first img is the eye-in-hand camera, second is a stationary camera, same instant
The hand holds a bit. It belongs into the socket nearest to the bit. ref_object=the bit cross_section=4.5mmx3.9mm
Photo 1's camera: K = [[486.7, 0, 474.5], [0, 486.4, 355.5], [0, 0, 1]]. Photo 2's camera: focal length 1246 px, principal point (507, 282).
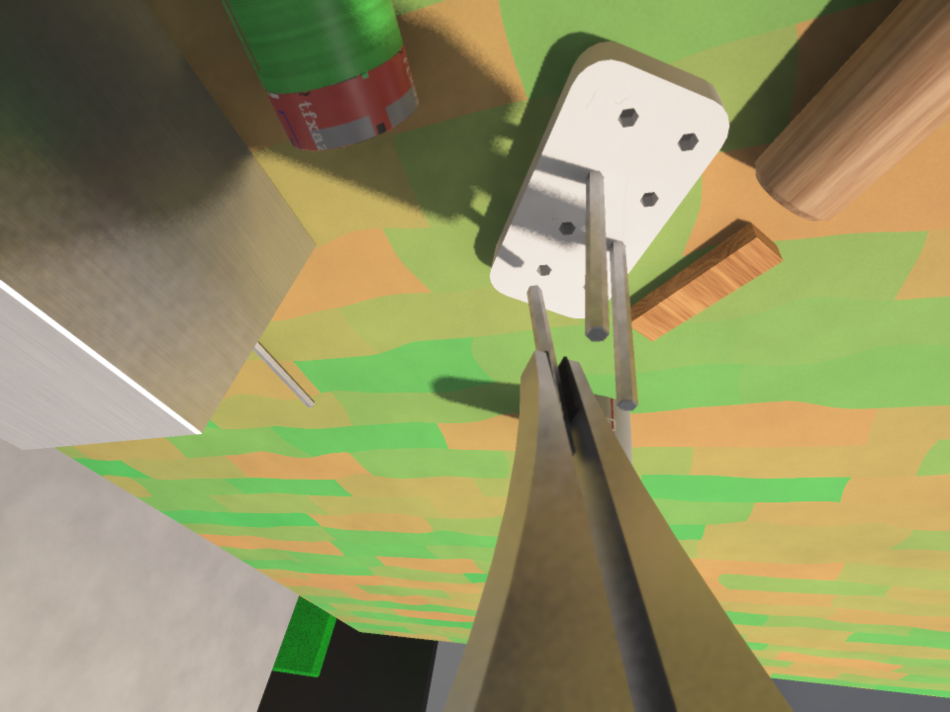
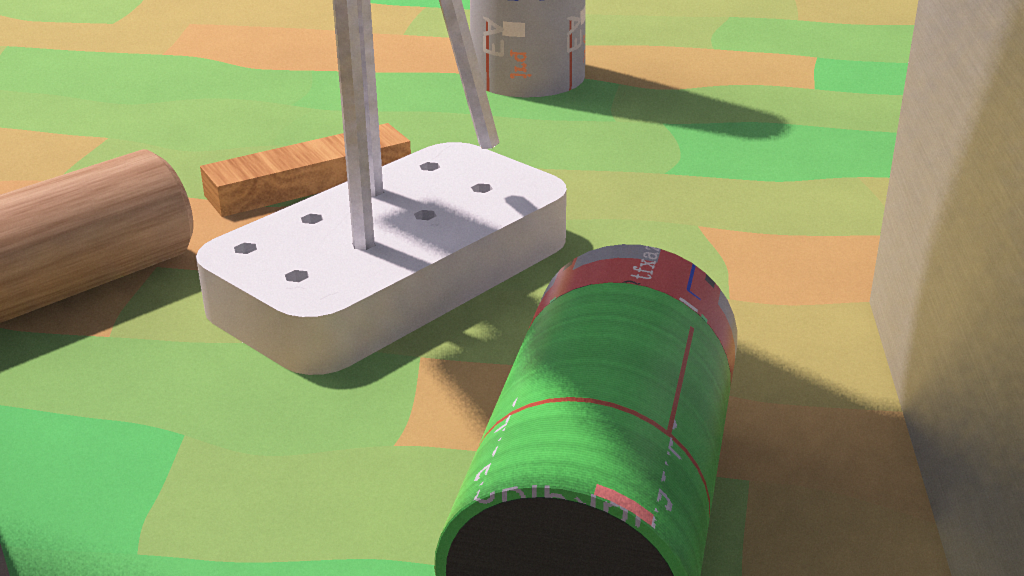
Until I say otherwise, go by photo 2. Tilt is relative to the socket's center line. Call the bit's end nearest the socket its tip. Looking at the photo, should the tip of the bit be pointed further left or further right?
It should be pointed further left.
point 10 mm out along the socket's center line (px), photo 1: (542, 291)
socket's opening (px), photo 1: (544, 270)
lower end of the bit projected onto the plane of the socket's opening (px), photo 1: (536, 267)
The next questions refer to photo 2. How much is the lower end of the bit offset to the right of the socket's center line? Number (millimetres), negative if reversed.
+1.8
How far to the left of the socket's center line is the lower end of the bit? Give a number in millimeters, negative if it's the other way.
-1.8
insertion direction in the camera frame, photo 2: [0.01, 0.86, 0.51]
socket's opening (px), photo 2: (481, 188)
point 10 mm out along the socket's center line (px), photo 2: (480, 144)
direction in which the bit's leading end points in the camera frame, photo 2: [0.22, 0.78, 0.58]
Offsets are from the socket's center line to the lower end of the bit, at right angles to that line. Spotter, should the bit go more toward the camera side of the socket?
No
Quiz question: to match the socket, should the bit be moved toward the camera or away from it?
Away from it
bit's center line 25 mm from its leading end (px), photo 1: (543, 341)
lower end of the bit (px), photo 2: (489, 144)
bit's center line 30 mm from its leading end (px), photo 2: (452, 10)
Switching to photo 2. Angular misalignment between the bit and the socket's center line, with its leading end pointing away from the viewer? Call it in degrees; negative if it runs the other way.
+5
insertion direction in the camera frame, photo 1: [0.15, -0.74, 0.65]
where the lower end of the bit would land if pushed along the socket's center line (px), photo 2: (490, 191)
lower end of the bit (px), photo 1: (534, 290)
